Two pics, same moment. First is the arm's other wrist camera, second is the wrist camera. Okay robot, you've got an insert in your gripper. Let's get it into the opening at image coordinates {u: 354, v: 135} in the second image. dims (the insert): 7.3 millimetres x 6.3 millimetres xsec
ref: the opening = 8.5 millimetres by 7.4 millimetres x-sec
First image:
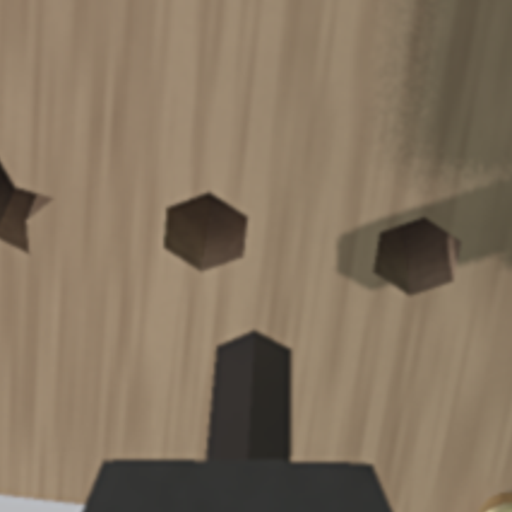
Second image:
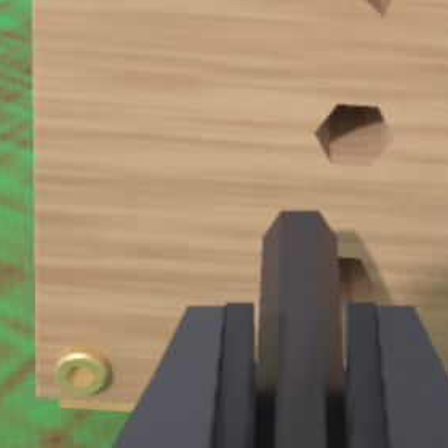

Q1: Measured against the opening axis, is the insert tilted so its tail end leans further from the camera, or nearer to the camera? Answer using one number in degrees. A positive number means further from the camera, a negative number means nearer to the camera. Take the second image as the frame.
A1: 1
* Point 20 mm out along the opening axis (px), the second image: (365, 250)
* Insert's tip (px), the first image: (253, 364)
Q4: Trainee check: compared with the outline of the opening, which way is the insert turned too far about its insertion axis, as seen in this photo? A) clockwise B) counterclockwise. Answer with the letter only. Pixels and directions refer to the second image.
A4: B
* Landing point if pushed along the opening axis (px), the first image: (259, 289)
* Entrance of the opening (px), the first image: (205, 232)
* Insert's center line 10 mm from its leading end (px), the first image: (249, 447)
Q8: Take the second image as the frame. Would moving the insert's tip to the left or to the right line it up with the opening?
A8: Right
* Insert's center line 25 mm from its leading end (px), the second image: (300, 433)
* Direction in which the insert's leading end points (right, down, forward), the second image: [0.00, -0.37, 0.93]
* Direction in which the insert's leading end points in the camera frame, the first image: [0.05, -0.41, 0.91]
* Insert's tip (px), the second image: (299, 236)
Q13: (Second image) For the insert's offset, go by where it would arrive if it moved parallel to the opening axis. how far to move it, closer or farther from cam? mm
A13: closer, 4.7 mm
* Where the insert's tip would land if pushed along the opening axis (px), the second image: (299, 176)
